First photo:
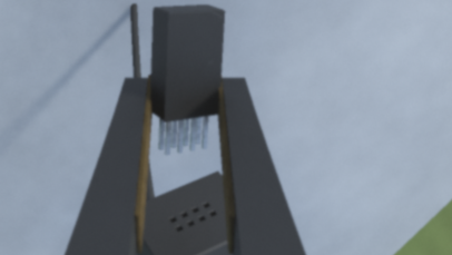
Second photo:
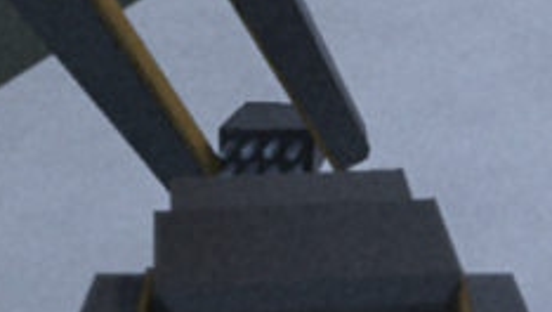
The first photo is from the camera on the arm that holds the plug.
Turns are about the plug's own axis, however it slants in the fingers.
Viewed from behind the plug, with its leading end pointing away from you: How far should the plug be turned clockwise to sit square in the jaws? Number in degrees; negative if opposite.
+28
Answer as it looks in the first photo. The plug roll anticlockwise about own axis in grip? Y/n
Yes
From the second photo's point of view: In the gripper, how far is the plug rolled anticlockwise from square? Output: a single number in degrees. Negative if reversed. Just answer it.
-28
